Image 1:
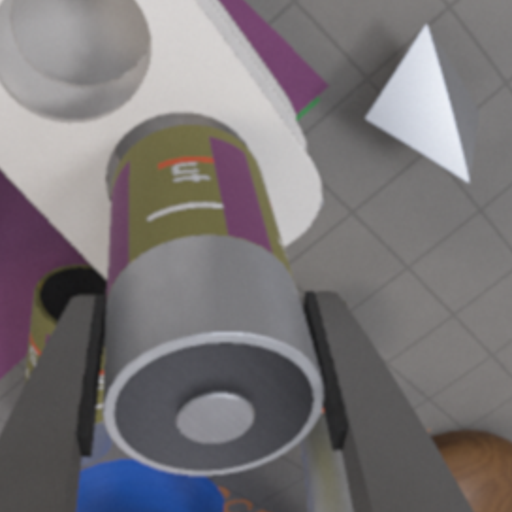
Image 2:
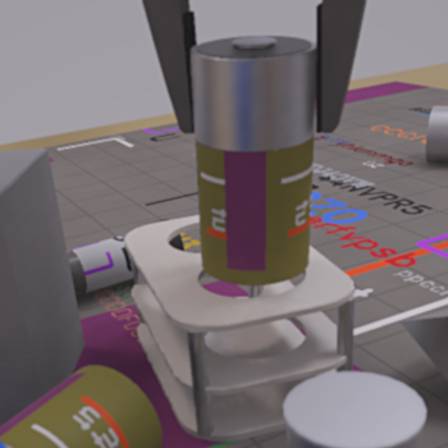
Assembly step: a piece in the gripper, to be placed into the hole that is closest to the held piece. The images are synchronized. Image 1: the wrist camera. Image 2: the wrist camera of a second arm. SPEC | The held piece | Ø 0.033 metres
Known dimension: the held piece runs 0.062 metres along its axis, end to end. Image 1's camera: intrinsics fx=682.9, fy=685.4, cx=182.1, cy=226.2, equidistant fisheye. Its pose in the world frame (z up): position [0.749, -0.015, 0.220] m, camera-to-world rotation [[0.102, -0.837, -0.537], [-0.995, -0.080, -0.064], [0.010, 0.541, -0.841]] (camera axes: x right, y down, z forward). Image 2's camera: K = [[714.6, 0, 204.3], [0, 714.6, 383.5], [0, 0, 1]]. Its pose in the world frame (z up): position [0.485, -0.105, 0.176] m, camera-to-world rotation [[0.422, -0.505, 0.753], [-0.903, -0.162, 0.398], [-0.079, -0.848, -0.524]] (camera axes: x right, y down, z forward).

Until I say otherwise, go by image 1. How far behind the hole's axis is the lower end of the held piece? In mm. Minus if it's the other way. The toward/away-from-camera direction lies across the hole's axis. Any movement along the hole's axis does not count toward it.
0.1
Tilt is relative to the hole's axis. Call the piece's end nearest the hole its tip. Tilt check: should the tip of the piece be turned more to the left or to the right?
right
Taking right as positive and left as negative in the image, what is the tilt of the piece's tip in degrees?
-2.8°
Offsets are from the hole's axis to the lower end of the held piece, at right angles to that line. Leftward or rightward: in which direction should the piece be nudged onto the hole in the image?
Leftward
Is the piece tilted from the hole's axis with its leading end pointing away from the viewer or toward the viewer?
Toward
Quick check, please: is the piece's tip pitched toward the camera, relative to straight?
Yes
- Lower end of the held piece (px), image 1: (187, 191)
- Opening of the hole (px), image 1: (181, 182)
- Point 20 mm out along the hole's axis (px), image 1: (182, 231)
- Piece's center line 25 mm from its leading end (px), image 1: (196, 263)
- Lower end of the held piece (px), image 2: (255, 262)
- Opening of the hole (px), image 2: (251, 274)
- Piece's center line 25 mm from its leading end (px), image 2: (254, 182)
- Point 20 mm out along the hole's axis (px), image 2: (248, 212)
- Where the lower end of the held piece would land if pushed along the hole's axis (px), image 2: (255, 275)
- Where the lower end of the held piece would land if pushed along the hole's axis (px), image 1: (187, 182)
